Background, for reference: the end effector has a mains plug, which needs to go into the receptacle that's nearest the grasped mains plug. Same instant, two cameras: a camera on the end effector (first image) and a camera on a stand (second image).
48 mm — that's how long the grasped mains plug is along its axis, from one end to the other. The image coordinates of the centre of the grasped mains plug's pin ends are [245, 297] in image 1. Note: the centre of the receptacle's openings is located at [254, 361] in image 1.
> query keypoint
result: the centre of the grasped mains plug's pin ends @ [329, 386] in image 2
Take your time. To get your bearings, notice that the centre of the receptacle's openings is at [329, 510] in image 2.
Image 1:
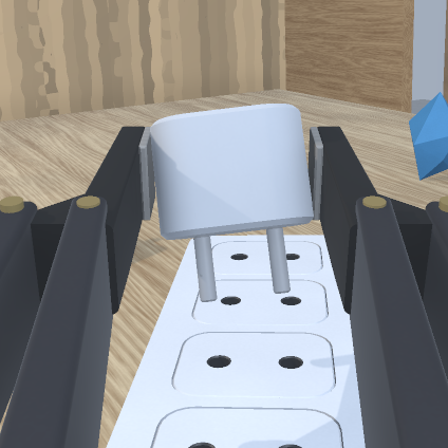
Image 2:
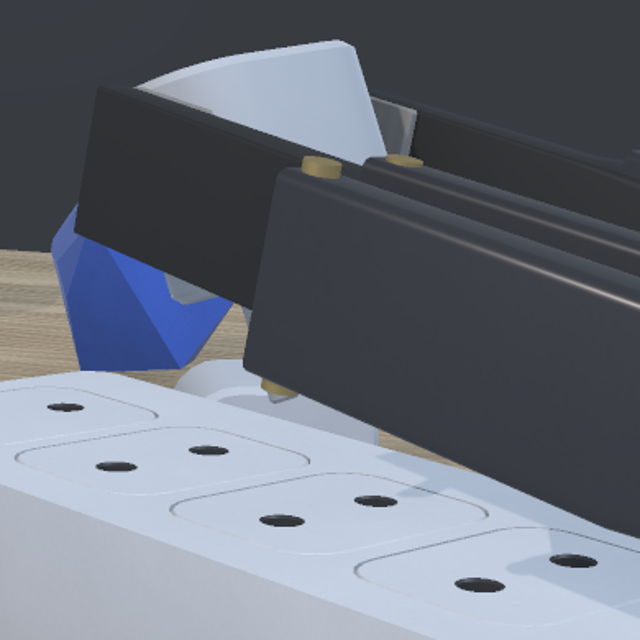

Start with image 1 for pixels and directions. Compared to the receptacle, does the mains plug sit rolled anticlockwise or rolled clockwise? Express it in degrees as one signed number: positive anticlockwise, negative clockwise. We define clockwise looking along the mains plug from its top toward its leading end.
5
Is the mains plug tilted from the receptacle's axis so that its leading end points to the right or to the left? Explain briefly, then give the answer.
Leading end at [245, 297]
30 mm back along its center line: [232, 181]
If it were straight, that would be at [241, 184]
The difference has a component of 10.2 px to the left
At about 3.92 px/mm, that's 10.2 / 3.92 = 2.6 mm
Its top leans asin(2.6 / 30) = 5° that way, so its leading end points to the right
Answer: Right
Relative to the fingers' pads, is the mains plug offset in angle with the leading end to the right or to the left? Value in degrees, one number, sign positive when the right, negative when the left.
7
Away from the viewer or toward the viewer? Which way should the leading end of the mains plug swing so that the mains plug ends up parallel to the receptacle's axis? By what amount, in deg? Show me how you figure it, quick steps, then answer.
If it were straight, the mains plug would be seen about 65° from end-on
It's seen about 87° from end-on
Its top leans 87 - 65 = 22° away from the viewer, so its leading end points toward the viewer
Answer: Away, 22°
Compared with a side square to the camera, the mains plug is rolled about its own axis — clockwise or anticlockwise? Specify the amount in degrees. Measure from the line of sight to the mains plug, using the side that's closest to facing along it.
Clockwise, 1°
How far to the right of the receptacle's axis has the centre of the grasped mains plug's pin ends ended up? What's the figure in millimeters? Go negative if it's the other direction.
-1.8
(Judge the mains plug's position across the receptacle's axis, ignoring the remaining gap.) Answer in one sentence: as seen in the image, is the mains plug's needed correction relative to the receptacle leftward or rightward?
Its needed correction is rightward.
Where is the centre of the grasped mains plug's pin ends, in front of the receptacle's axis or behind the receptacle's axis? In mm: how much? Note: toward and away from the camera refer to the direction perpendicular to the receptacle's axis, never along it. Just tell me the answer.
In front, 0.5 mm
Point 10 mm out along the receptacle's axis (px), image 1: [253, 327]
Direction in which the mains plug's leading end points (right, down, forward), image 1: [0.12, 0.98, -0.13]
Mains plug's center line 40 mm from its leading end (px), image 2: [249, 119]
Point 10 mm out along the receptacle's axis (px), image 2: [332, 443]
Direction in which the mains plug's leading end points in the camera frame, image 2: [0.29, 0.96, -0.05]
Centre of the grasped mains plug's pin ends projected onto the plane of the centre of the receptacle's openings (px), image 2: [324, 513]
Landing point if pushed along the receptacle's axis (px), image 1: [247, 363]
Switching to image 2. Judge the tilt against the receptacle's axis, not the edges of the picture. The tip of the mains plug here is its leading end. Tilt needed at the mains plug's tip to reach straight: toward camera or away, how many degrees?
Away, 10°
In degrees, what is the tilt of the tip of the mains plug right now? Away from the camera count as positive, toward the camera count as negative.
-10°
